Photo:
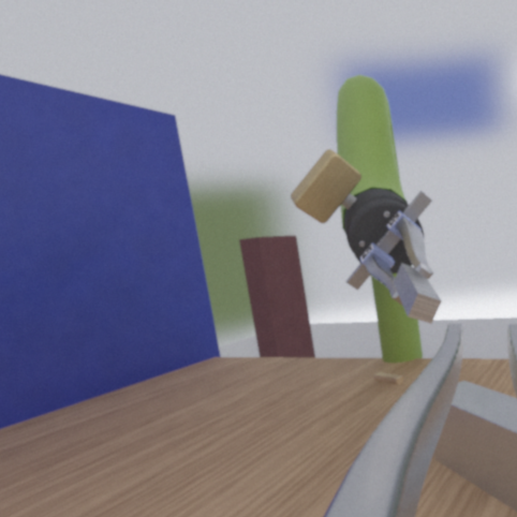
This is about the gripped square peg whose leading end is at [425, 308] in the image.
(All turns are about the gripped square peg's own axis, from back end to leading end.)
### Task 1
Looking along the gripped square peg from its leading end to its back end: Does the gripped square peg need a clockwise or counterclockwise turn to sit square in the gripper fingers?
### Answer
Clockwise

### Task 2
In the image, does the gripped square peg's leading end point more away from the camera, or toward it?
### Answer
Toward

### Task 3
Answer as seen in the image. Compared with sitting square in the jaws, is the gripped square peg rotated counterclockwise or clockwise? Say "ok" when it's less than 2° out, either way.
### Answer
Counterclockwise

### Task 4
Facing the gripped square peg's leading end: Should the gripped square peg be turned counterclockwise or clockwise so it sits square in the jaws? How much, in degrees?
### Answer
Clockwise, 17°

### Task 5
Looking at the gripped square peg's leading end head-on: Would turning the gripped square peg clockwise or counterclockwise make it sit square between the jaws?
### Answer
Clockwise
